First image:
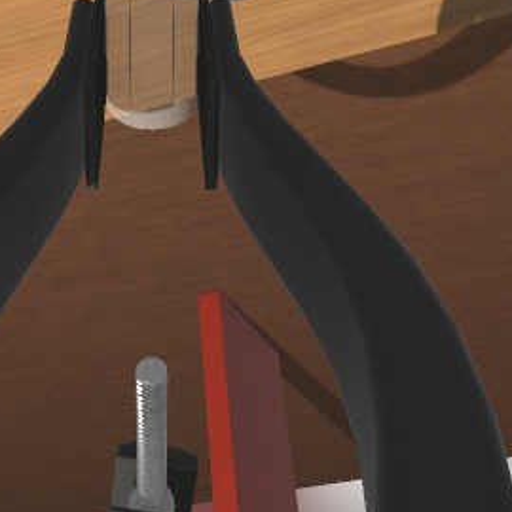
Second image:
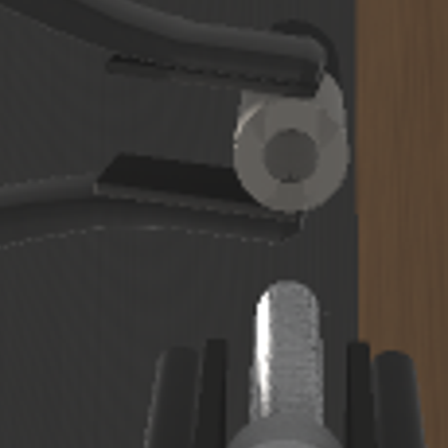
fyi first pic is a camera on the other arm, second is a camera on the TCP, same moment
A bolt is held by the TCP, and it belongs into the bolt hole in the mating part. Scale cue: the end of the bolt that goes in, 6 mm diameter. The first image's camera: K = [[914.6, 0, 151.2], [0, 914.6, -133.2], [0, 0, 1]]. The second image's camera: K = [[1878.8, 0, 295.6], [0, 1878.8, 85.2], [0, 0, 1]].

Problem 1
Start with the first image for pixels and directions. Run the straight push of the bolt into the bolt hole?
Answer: Yes. It's lined up and straight, so push it straight in.
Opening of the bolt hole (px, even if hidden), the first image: (151, 100)
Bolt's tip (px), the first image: (151, 369)
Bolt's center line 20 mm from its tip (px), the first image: (151, 444)
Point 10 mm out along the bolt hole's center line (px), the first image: (151, 151)
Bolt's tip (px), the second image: (288, 310)
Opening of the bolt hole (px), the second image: (291, 156)
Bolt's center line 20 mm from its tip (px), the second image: (286, 386)
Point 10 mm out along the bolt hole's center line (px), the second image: (290, 176)
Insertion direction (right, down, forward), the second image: [0.00, -0.21, 0.98]
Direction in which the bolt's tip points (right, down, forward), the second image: [0.00, -0.21, 0.98]
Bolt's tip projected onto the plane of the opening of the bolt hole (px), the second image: (291, 156)
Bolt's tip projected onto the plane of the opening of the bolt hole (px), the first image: (151, 100)
